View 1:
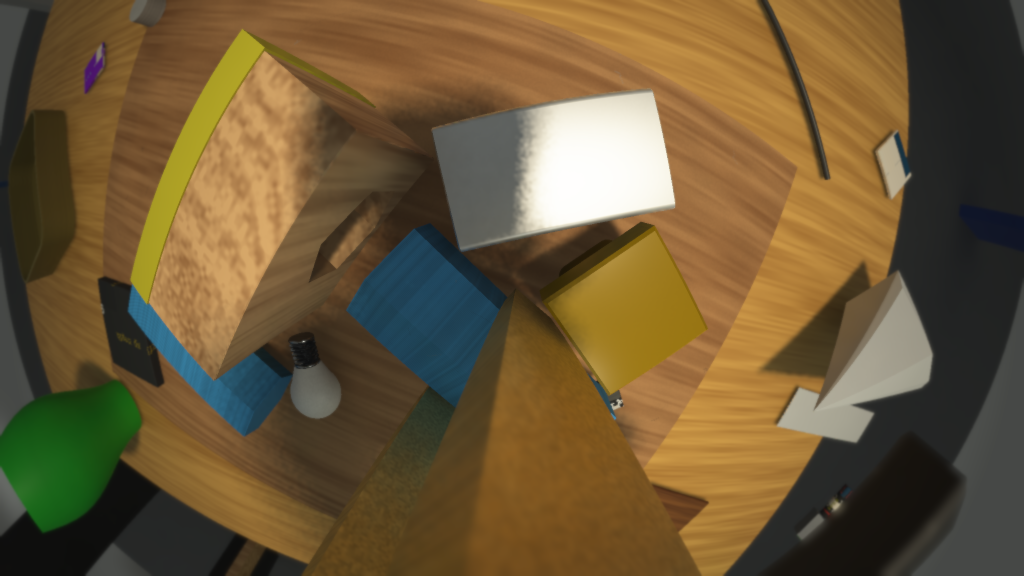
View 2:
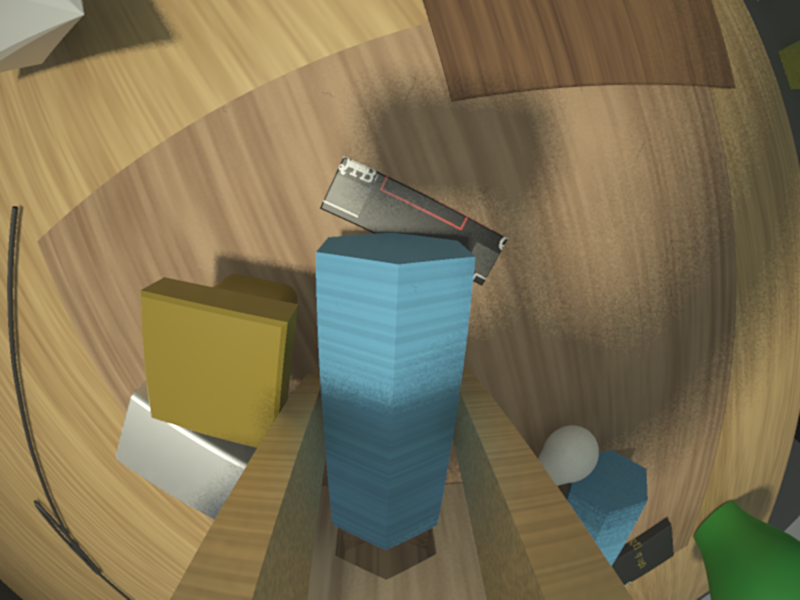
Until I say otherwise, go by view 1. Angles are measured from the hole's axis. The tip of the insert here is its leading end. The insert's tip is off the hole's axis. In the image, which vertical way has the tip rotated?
Up
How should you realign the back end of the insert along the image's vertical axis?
Tilt it up
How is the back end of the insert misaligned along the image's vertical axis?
Tilted down
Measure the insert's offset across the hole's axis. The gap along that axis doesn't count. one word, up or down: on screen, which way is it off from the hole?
up
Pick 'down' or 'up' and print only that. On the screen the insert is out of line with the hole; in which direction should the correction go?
down
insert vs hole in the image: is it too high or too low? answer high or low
high
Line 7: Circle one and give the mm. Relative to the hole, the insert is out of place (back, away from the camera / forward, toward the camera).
Back, away from the camera, 2.2 mm
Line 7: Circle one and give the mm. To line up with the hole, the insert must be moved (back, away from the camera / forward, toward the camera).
Forward, toward the camera, 2.2 mm
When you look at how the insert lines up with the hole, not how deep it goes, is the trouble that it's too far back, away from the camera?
Yes
